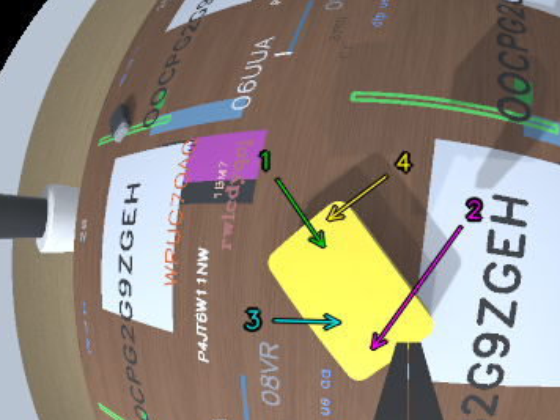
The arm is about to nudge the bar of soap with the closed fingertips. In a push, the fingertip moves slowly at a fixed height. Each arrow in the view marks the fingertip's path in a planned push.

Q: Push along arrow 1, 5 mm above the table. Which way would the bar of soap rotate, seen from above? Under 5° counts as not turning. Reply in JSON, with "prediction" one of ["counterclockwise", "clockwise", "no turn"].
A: {"prediction": "no turn"}
